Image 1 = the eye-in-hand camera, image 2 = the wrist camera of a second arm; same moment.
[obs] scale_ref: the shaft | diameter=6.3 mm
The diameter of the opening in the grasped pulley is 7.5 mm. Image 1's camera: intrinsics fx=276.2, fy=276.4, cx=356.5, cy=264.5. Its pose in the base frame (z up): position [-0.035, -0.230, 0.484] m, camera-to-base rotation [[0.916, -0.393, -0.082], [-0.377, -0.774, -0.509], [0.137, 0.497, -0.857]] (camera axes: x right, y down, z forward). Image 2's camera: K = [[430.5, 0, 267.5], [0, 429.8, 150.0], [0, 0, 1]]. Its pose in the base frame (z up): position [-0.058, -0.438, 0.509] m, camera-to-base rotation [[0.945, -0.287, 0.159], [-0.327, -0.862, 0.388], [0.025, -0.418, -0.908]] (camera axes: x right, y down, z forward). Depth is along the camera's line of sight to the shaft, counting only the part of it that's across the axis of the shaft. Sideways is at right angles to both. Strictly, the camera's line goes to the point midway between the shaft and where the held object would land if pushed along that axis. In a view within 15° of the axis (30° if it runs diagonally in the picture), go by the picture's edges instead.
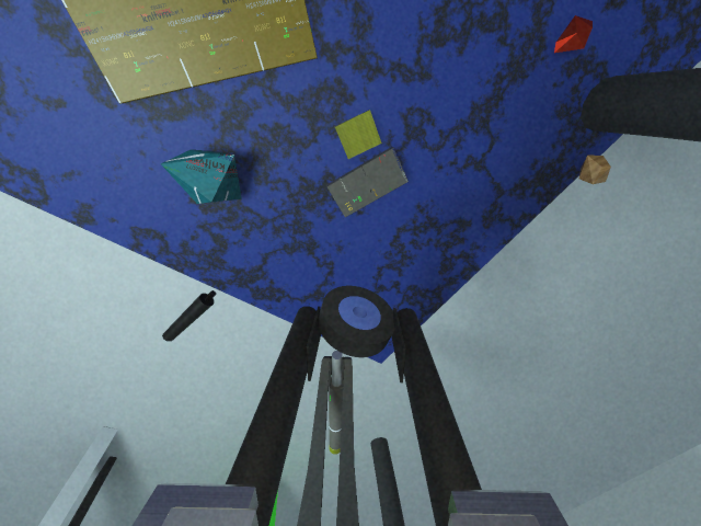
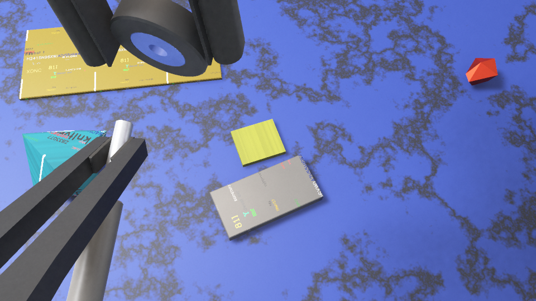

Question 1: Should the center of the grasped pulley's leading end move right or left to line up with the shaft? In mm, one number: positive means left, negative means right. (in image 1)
8.6
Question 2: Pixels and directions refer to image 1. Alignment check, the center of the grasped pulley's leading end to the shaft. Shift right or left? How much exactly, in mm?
8.6 mm left
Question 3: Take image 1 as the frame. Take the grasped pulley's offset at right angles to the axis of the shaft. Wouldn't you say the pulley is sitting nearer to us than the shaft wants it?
Yes
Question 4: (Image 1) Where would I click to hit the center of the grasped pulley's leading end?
[353, 326]
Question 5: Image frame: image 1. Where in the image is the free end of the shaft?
[337, 354]
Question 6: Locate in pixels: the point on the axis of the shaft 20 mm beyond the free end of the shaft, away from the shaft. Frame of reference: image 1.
[337, 332]
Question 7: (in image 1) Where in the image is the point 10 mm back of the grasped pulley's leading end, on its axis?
[359, 313]
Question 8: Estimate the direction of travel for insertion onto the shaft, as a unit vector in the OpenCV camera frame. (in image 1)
[-0.05, 0.81, 0.58]
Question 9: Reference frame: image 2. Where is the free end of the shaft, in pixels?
[124, 123]
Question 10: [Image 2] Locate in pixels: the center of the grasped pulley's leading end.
[158, 50]
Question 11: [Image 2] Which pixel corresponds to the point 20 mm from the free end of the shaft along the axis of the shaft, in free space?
[135, 75]
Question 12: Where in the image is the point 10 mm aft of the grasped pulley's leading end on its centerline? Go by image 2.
[168, 28]
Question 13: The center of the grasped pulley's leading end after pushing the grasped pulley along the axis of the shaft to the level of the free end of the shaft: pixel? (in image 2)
[143, 120]
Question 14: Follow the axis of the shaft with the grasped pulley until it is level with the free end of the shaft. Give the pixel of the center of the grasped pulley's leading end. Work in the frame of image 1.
[351, 360]
